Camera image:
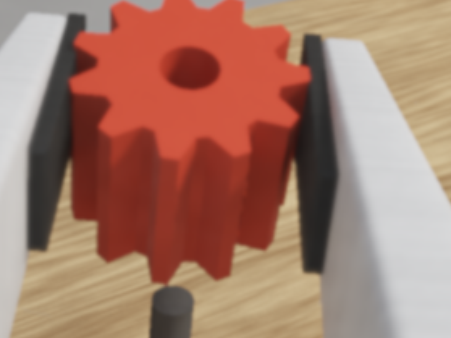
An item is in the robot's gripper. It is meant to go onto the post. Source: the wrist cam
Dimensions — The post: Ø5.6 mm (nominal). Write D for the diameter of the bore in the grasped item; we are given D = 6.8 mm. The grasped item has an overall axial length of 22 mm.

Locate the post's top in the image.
[172, 300]
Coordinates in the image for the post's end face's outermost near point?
[171, 315]
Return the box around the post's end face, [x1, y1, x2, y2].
[151, 285, 194, 315]
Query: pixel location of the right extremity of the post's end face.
[194, 301]
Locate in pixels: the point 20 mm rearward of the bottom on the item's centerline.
[188, 80]
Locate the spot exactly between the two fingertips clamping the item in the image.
[191, 68]
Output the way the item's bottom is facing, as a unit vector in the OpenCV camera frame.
[-0.08, 0.74, 0.66]
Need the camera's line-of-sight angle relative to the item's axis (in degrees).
39 degrees
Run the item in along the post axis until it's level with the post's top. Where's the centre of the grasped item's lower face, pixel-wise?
[169, 296]
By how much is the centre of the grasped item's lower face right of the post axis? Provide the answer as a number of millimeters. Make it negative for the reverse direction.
-0.5
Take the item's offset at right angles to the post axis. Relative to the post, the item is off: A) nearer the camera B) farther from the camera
B
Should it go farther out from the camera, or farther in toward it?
Farther in toward the camera, 0.6 mm.
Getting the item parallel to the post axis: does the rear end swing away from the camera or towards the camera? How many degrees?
away, 15 degrees
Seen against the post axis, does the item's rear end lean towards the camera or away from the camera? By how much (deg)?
towards, 15 degrees
